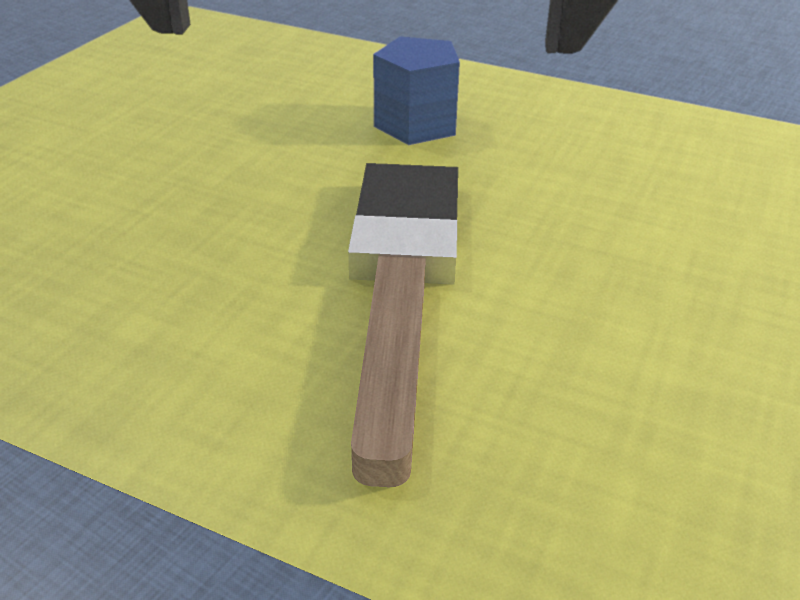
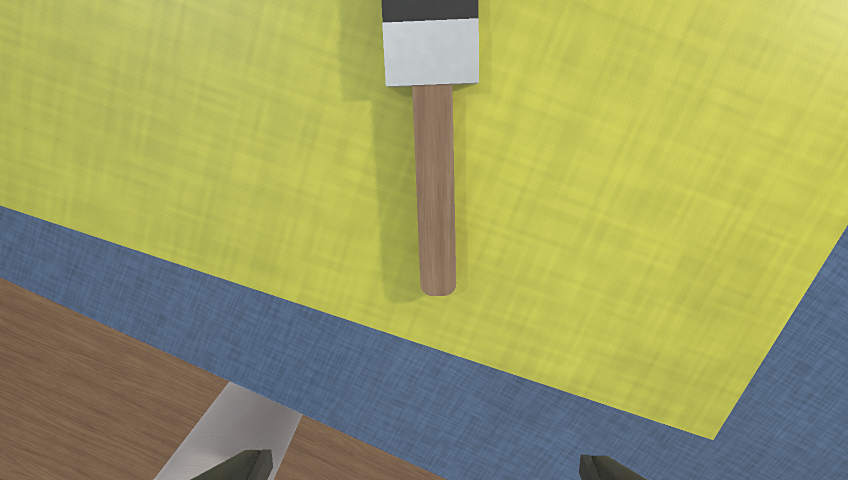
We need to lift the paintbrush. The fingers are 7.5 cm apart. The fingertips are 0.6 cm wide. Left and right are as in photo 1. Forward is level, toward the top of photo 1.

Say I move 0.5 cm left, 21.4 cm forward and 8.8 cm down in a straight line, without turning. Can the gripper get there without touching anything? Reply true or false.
true
